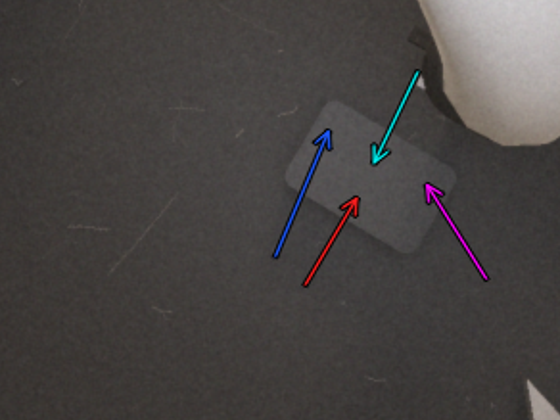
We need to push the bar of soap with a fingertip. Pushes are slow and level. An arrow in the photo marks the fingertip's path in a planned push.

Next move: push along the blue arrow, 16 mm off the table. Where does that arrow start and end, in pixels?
From (275, 256) to (328, 131)

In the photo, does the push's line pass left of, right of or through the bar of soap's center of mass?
Left of it

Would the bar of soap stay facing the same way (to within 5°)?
No
